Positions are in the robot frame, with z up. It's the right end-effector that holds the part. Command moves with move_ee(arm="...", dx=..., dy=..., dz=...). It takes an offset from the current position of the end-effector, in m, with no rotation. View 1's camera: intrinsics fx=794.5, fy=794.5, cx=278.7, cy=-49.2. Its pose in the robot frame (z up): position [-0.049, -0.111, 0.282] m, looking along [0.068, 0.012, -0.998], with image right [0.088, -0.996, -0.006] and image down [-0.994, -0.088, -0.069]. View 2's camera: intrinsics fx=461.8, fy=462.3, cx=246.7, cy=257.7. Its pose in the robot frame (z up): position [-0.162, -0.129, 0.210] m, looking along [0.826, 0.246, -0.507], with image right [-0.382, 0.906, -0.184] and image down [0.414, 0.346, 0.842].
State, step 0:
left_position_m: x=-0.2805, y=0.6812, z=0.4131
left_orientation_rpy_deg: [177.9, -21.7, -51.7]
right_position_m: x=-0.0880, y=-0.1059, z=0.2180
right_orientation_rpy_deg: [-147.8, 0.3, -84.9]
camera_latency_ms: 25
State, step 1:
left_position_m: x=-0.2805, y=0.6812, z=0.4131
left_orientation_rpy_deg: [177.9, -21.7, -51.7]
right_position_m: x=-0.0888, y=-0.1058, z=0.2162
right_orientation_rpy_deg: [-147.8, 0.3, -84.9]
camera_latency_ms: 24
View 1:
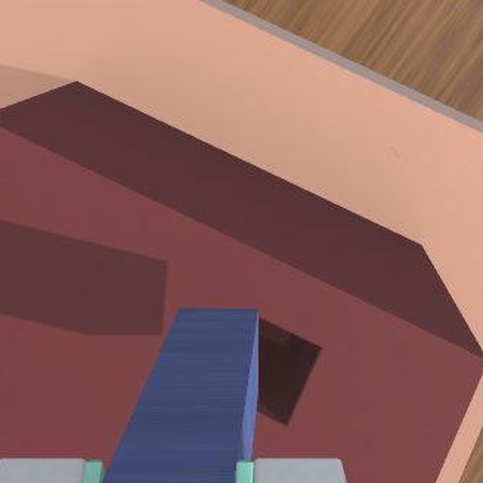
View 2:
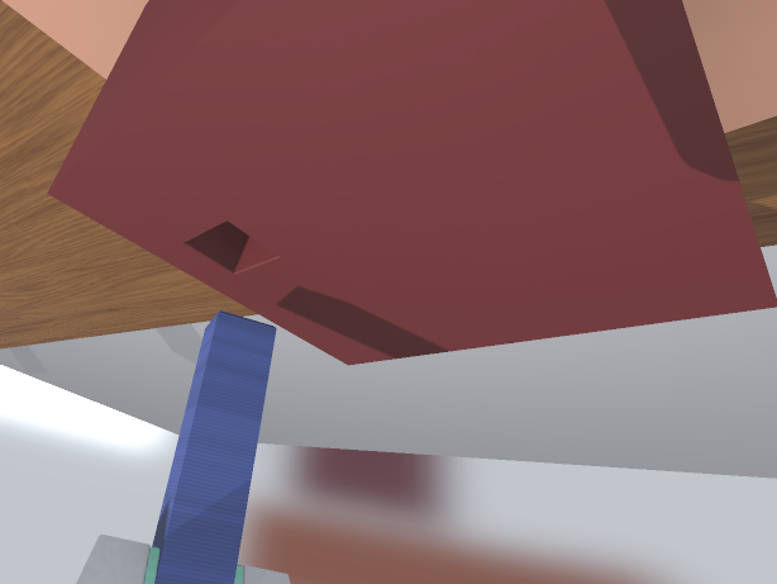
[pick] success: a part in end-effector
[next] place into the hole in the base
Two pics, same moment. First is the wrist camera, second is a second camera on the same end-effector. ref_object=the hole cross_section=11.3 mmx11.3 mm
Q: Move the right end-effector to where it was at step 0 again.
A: move_ee(arm="right", dx=0.0008, dy=-0.0001, dz=0.0018)

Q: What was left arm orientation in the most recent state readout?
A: [177.9, -21.7, -51.7]

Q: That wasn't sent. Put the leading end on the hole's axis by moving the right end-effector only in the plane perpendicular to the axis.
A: move_ee(arm="right", dx=-0.0061, dy=-0.0062, dz=0.0000)

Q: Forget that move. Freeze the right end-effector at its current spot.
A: move_ee(arm="right", dx=0.0000, dy=0.0000, dz=0.0000)
